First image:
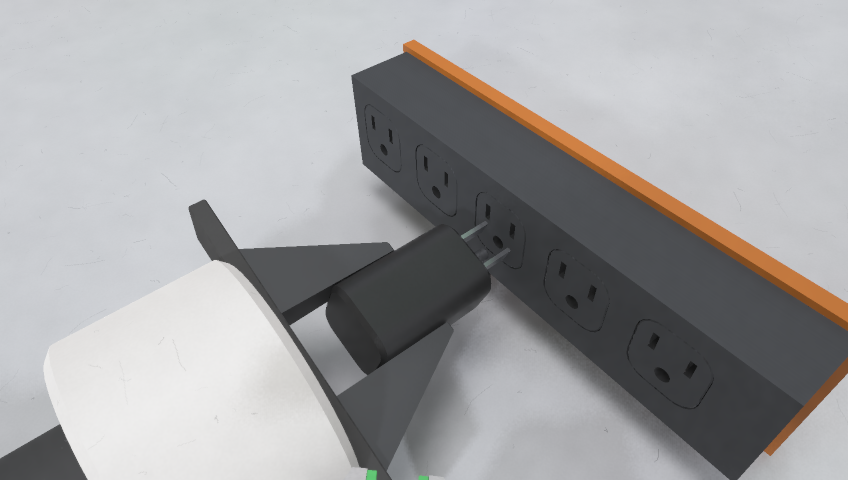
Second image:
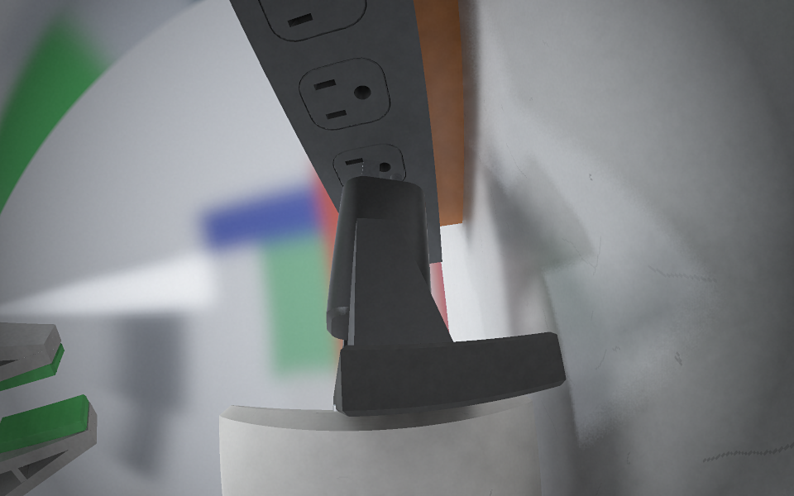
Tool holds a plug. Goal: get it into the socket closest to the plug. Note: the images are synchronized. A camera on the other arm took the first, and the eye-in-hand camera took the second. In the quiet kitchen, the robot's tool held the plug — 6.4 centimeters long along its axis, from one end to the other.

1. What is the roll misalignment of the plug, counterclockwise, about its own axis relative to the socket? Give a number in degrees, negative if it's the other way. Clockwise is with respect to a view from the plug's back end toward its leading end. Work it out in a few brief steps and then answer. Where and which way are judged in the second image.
Across its leading end, its midline runs from (361, 171) to (401, 177)
Matched to the socket, that would run from (362, 177) to (402, 172)
So it's rolled about 21° clockwise
Final answer: -21
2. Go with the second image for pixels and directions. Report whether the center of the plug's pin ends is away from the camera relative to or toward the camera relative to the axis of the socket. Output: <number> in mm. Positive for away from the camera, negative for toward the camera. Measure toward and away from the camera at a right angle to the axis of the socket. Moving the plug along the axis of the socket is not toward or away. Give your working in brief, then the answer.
The second image: leading end at (382, 174), socket at (370, 169)
The first image: leading end at (490, 245), socket at (499, 231)
Let g be the gap along the axis, d the offset away from the second image's camera, and s the offset to the right in the second image
s ≈ 4.7 mm
In the second image it looks 2.0 mm out along the axis: 0.7 g + 0.71 d - 0.02 s = 2.0
In the first image it looks 2.8 mm across the axis (down is positive): -0.92 d + 0.39 s = 2.8
Solving: g = 4.1 mm, d = -1.1 mm
Final answer: -1.1
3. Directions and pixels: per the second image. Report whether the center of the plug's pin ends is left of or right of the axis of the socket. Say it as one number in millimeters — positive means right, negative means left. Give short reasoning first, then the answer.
Leading end at (382, 174), socket at (370, 169)
Gap along the axis ≈ 4.1 mm
Pushed straight in, it lands at (381, 167)
Its miss has a component of 11.3 px right
Scale that way ≈ 2.42 px/mm
Offset = 11.3 / 2.42 = 4.7 mm
Final answer: 4.7
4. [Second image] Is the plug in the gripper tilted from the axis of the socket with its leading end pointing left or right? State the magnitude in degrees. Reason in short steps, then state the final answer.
Leading end at (382, 174)
20 mm back along its center line: (380, 212)
If it were straight, that would be at (384, 213)
The difference has a component of 4.3 px left
At about 2.77 px/mm, that's 4.3 / 2.77 = 1.6 mm
Its back end leans asin(1.6 / 20) = 5° that way, so its leading end points right
Final answer: 5 deg right
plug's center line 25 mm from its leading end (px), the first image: (440, 277)
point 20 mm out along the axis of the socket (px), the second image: (371, 207)
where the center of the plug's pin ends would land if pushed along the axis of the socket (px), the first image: (498, 240)
